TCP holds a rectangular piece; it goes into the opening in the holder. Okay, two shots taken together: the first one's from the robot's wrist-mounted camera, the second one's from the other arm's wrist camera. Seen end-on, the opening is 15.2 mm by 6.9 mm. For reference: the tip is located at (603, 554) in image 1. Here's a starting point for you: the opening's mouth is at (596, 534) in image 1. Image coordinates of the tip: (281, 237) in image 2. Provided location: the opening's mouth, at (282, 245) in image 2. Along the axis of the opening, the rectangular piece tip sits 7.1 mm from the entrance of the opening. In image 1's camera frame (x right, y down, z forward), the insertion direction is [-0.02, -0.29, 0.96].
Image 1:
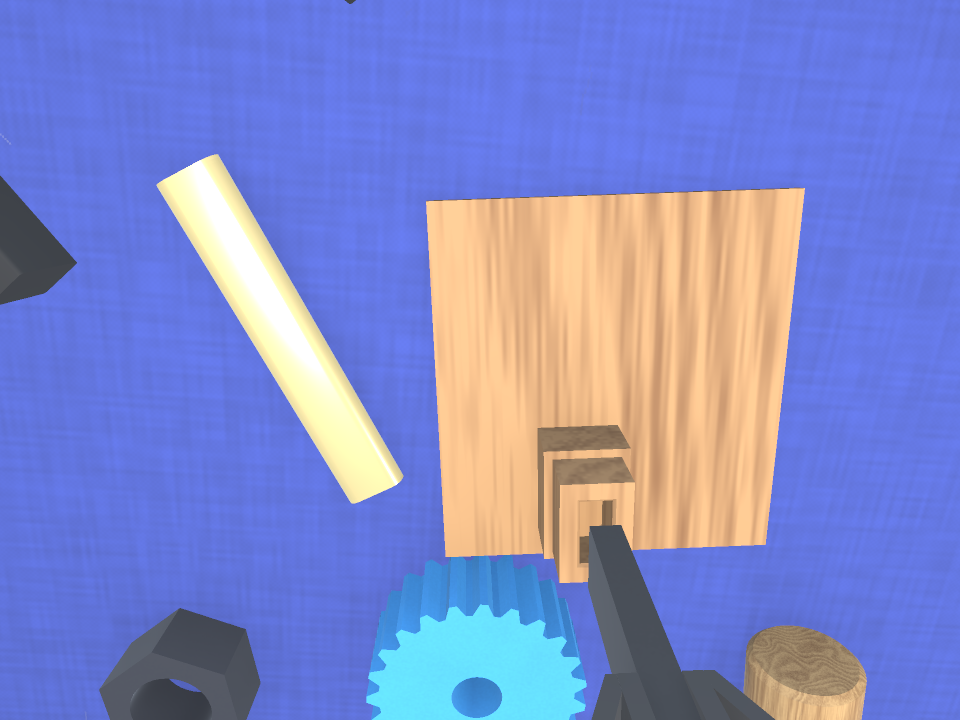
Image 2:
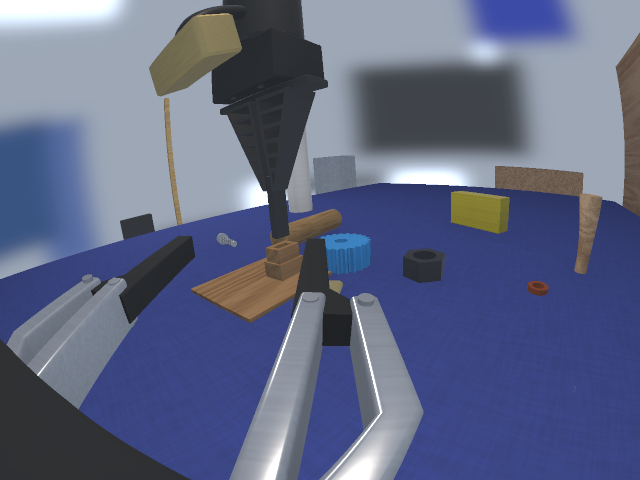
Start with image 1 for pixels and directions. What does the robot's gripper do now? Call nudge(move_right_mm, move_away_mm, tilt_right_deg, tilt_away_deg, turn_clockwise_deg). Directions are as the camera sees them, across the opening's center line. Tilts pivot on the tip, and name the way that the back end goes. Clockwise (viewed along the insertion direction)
nudge(0.0, -0.2, 0, -1, 0)
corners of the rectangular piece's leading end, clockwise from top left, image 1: (593, 527), (615, 526), (613, 580), (591, 580)
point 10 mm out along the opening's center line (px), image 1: (605, 561)
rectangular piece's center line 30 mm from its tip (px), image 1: (640, 664)
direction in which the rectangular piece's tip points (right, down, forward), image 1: [-0.02, -0.30, 0.95]
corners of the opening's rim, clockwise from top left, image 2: (272, 247), (285, 242), (291, 243), (278, 248)
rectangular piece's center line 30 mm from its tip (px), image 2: (277, 201)
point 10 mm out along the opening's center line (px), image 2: (280, 233)
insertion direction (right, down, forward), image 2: [0.08, 0.96, 0.27]
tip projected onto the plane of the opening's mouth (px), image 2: (282, 245)
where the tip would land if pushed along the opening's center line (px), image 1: (596, 534)
